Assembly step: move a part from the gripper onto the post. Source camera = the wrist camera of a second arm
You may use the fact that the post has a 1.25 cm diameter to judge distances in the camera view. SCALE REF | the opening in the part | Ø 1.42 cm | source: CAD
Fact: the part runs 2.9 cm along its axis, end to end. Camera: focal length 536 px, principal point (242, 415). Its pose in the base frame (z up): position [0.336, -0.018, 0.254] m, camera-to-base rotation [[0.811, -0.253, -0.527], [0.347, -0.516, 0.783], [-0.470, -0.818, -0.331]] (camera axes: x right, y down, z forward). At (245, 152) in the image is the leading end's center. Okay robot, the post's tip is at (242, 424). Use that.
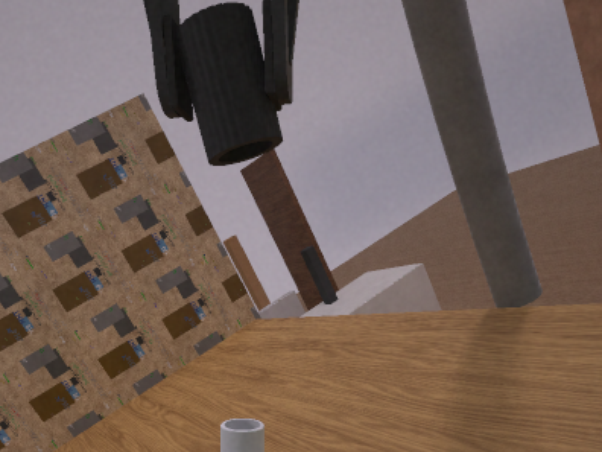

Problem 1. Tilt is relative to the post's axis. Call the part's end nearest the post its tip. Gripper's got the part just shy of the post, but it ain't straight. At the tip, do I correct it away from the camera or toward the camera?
Away
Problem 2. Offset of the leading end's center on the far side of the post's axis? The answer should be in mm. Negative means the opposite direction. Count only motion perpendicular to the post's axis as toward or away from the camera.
5.2
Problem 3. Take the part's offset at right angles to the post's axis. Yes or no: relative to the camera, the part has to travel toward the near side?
Yes
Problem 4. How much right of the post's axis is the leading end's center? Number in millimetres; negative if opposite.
0.8
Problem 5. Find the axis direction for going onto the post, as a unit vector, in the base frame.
[-0.40, -0.27, -0.88]
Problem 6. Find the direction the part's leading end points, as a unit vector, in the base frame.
[-0.14, -0.22, -0.97]
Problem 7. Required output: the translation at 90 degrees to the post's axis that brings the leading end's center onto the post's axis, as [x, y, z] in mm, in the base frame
[1.6, -5.0, 0.8]
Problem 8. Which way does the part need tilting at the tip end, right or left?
Left
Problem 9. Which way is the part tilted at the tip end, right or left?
Right
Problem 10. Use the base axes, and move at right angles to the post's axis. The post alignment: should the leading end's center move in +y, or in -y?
-y
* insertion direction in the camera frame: [0.00, 0.96, 0.29]
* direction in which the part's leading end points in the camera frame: [0.27, 0.94, 0.22]
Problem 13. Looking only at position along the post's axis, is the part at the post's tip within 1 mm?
no
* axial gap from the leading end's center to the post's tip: 70.7 mm
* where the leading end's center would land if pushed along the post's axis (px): (245, 419)
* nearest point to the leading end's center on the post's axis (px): (242, 148)
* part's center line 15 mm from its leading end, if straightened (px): (245, 84)
